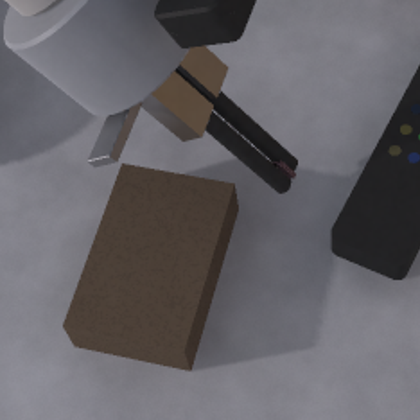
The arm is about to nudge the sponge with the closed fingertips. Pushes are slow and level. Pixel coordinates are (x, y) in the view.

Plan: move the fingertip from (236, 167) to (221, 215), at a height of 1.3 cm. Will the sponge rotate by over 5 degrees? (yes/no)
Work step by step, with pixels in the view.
In the view, it goes mostly down.
The center of mass is at (155, 264).
The push's line passes right of the center of mass.
Pushing down, right of the center of mass, turns it clockwise.
Answer: yes
